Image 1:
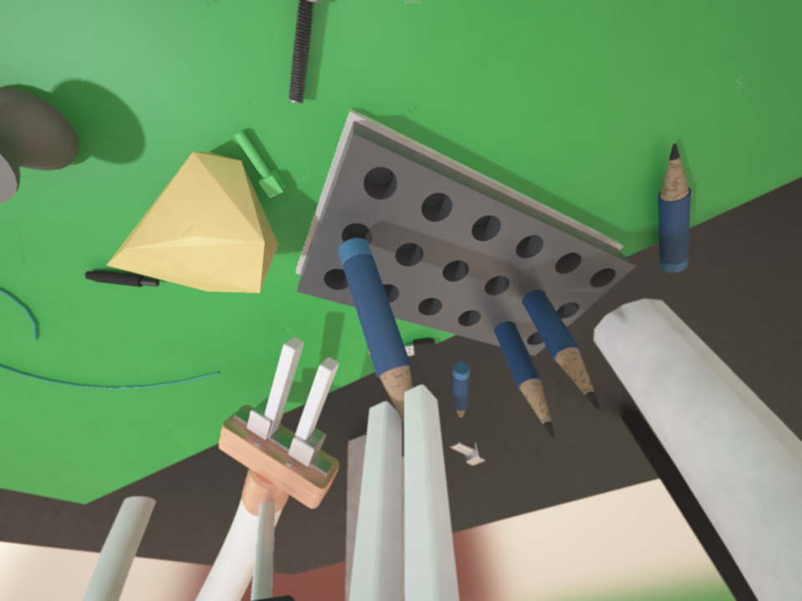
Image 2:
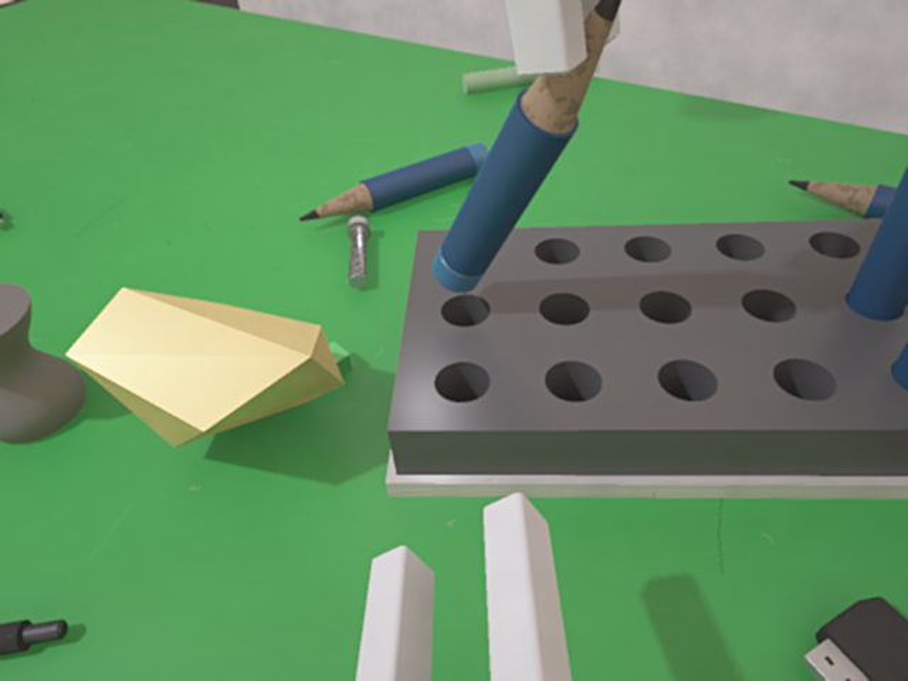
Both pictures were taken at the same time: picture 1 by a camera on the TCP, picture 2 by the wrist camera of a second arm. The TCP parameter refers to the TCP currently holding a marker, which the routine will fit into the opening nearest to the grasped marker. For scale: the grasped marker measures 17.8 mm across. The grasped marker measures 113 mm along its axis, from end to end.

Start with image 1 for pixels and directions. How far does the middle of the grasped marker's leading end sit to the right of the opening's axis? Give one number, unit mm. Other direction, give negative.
-2.3
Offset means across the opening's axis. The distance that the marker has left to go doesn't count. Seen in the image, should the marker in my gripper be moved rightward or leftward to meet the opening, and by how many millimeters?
Rightward, 2.3 mm
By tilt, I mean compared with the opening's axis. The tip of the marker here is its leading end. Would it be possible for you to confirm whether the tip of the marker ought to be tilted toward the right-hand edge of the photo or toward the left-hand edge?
It ought to be tilted toward the right-hand edge.
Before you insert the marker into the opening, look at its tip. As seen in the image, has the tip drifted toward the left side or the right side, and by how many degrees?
The left side, 16 degrees
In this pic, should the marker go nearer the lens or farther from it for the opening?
Farther
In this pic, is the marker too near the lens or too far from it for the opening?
Too near
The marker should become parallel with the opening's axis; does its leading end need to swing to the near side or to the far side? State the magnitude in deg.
23° to the far side
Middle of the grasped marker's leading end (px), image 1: (352, 246)
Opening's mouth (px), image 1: (356, 236)
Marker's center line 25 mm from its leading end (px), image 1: (365, 283)
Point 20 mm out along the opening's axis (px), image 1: (356, 255)
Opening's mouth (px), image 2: (465, 310)
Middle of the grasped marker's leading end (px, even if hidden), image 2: (454, 273)
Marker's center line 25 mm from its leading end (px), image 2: (479, 230)
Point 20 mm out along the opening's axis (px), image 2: (463, 266)
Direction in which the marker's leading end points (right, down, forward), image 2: [-0.32, 0.48, 0.82]
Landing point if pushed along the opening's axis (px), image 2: (457, 306)
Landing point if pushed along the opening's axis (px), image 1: (353, 232)
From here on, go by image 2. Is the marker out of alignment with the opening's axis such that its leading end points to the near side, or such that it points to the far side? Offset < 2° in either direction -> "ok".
Far side
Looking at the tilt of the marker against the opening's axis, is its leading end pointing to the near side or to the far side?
Far side
